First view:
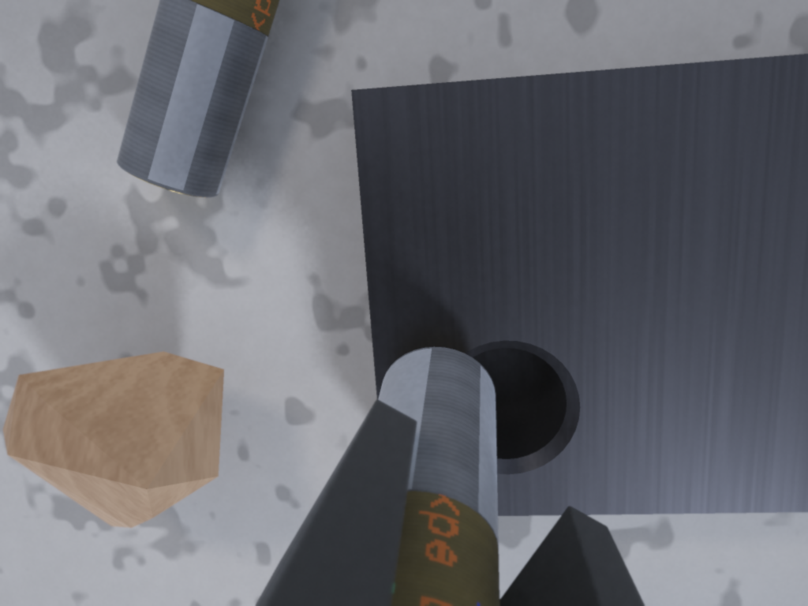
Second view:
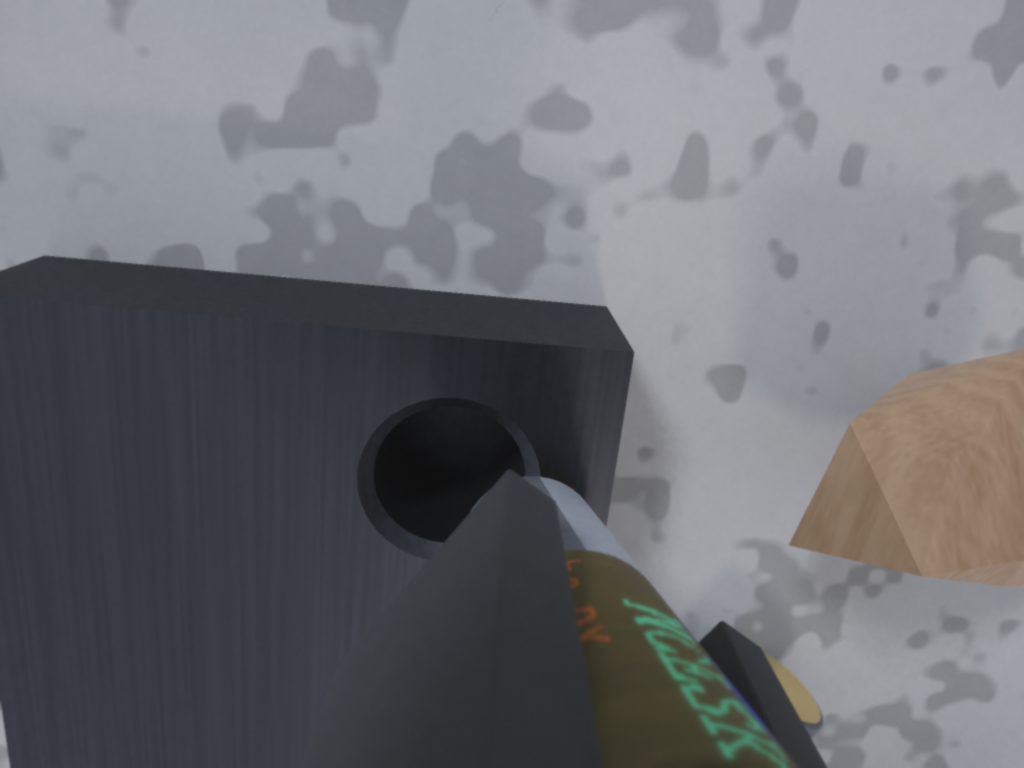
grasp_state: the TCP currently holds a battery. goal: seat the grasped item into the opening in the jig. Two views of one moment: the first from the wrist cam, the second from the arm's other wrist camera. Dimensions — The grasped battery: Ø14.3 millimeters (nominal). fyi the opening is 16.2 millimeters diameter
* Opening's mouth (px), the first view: [506, 409]
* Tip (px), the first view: [438, 393]
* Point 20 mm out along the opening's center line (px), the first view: [522, 489]
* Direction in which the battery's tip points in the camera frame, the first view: [0.12, -0.47, 0.87]
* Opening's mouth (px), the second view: [449, 483]
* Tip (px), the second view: [530, 543]
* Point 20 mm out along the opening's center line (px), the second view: [439, 596]
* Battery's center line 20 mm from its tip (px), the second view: [564, 623]
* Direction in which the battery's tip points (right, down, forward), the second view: [-0.11, -0.11, 0.99]
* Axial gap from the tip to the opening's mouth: 4.0 mm
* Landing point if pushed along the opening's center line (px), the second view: [527, 524]
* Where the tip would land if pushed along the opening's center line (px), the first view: [438, 381]

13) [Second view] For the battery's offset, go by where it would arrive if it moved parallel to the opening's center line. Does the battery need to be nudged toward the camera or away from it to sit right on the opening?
Toward it

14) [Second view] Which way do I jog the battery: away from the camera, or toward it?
toward

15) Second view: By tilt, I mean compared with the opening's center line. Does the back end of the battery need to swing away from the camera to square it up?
Yes

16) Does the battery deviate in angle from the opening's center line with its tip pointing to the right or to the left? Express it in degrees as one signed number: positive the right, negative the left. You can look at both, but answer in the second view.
-4

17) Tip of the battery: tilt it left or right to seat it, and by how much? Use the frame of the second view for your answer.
Right by 4°
